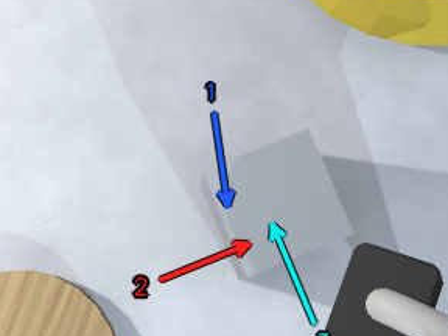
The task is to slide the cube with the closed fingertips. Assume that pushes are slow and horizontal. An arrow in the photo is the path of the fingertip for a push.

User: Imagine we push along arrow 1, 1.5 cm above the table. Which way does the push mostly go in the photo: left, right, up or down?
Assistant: down

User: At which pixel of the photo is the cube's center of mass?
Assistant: (271, 208)

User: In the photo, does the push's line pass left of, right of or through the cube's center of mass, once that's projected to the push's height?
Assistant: Left of it

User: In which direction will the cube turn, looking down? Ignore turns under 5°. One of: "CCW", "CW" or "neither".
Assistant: CCW
